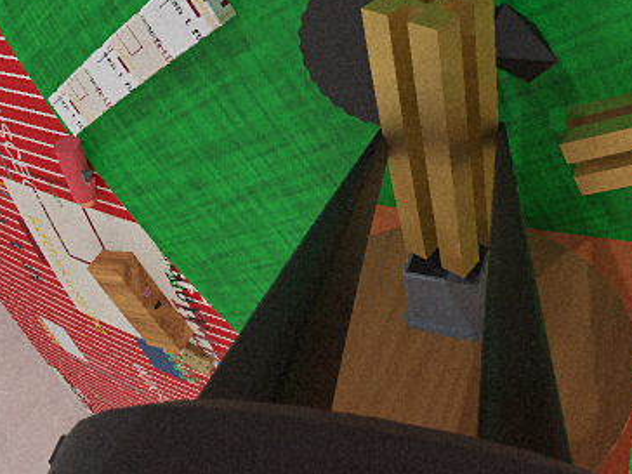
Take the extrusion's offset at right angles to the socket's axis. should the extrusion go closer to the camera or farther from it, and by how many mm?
farther from the camera, 2.6 mm
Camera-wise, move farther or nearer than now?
Farther
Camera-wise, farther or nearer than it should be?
Nearer
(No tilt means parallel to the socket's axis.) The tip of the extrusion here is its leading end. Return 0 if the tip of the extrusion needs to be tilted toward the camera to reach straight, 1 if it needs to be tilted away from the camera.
0
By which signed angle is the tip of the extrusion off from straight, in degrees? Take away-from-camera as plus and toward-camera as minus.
+3°
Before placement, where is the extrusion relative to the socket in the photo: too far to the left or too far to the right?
It's too far to the right.
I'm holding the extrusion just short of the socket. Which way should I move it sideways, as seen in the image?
Left.
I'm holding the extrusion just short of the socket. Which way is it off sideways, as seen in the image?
Right.
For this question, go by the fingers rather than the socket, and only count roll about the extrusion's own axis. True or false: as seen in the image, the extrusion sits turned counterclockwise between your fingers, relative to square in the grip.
False
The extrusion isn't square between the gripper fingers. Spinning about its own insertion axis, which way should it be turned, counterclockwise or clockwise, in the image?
counterclockwise
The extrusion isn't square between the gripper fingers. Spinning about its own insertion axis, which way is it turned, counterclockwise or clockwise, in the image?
clockwise
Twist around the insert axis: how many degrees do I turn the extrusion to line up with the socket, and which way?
19°, counterclockwise
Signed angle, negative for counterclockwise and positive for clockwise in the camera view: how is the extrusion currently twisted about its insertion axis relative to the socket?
19°
